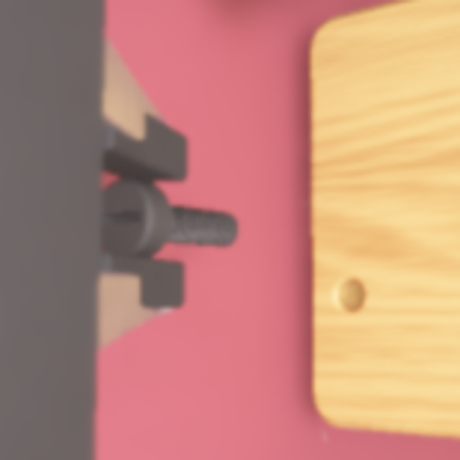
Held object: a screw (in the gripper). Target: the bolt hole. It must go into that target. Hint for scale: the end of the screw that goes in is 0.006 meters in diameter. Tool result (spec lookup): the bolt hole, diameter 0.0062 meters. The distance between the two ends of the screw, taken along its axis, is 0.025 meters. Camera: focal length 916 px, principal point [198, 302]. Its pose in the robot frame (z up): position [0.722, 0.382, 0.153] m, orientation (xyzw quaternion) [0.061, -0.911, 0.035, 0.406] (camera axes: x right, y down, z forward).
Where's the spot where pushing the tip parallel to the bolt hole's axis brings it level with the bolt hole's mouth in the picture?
[352, 241]
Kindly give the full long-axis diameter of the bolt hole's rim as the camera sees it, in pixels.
32
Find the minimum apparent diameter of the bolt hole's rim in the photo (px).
27
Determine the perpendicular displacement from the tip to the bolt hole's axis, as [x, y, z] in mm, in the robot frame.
[-1.4, 10.2, -0.8]
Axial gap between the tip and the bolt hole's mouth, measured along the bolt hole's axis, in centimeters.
3.8 cm
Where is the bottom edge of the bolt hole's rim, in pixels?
[348, 311]
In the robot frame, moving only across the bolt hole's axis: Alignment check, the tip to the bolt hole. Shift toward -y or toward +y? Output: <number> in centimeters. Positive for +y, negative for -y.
1.0
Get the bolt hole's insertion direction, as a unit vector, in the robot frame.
[-0.99, -0.14, 0.00]
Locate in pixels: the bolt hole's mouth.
[349, 295]
